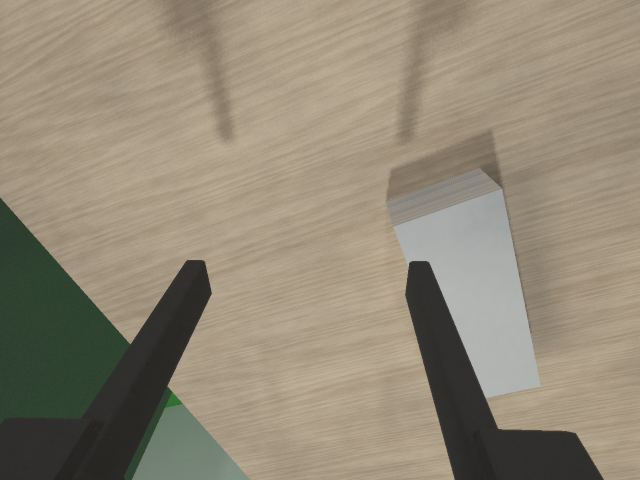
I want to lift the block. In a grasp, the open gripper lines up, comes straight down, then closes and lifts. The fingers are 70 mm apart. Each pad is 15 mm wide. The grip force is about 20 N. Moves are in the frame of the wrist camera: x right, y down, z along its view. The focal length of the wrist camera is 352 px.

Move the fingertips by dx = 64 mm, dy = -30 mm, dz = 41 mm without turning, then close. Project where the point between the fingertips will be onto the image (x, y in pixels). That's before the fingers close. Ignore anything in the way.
(446, 204)

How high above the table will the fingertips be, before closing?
8 mm

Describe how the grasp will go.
It's held firmly, and lifts cleanly.

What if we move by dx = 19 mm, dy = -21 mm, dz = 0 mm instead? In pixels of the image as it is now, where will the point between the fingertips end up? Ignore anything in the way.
(360, 219)

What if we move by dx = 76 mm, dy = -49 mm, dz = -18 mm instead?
(556, 120)

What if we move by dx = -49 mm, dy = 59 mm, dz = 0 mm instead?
(167, 446)

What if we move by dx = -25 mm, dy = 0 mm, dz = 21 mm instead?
(248, 272)
